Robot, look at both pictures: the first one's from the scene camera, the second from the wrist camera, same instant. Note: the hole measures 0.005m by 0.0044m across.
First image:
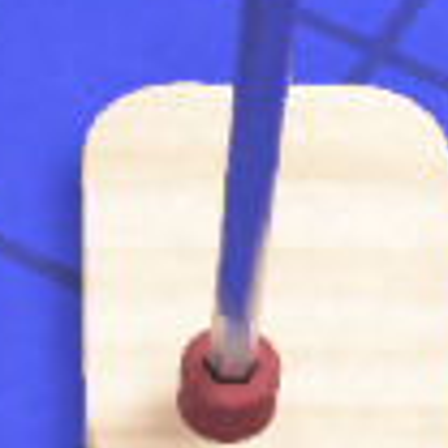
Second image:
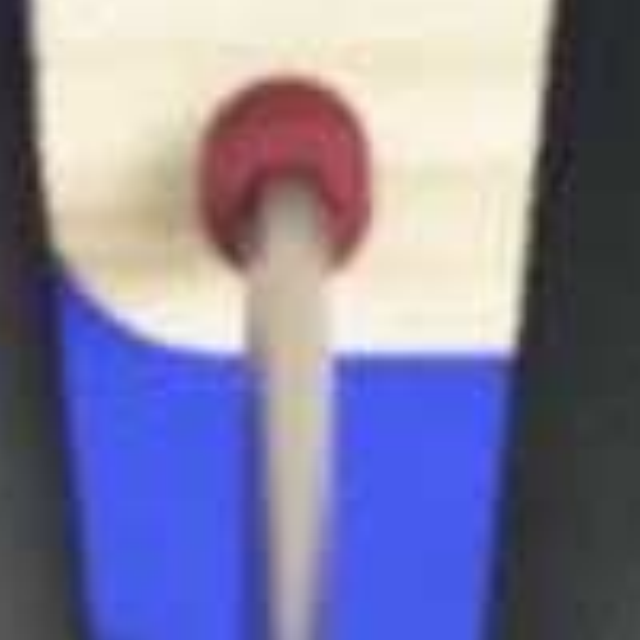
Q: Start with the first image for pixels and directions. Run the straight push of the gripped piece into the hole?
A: Yes. It's lined up and straight, so slide it straight in.
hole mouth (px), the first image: (231, 364)
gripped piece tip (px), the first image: (231, 362)
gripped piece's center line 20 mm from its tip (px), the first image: (245, 234)
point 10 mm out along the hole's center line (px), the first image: (237, 302)
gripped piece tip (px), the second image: (287, 209)
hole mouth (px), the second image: (286, 209)
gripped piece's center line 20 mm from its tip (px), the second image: (287, 385)
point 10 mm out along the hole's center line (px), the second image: (286, 294)
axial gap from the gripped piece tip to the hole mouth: 0.02 cm
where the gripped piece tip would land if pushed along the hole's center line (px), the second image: (287, 208)
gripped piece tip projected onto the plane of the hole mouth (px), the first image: (231, 363)
